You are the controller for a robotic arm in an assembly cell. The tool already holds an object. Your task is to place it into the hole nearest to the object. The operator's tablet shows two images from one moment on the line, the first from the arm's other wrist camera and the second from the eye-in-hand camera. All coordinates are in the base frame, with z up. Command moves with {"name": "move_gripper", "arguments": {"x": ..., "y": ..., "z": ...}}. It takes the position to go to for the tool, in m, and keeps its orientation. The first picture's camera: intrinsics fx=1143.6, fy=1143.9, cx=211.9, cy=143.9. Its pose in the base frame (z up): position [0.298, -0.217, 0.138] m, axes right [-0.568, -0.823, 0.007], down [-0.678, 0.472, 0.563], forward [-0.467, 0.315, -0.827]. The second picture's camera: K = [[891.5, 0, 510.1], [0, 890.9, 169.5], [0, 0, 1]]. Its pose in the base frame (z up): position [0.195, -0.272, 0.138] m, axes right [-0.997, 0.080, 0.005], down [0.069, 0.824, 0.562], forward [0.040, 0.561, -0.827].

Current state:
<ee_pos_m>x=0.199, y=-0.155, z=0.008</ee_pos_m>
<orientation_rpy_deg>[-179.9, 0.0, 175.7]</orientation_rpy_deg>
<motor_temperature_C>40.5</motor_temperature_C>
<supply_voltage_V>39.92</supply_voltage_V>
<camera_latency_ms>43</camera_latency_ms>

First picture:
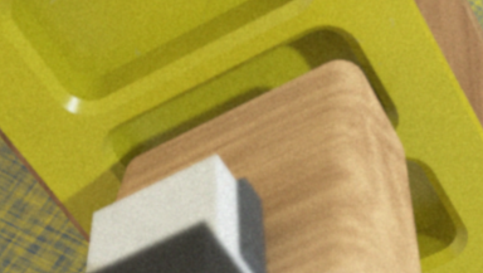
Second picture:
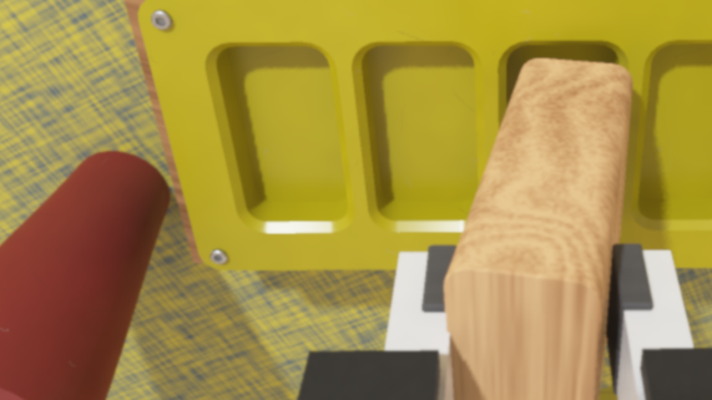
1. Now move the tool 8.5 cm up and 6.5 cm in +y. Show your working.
Now at x=0.199, y=-0.155, z=0.008
Move by x=0.000, y=0.065, z=0.085
x: 0.199 + 0.000 = 0.199
y: -0.155 + 0.065 = -0.090
z: 0.008 + 0.085 = 0.093
Answer: {"name": "move_gripper", "arguments": {"x": 0.199, "y": -0.090, "z": 0.093}}
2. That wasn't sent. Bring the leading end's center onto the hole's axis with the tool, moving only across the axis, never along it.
{"name": "move_gripper", "arguments": {"x": 0.202, "y": -0.154, "z": 0.008}}
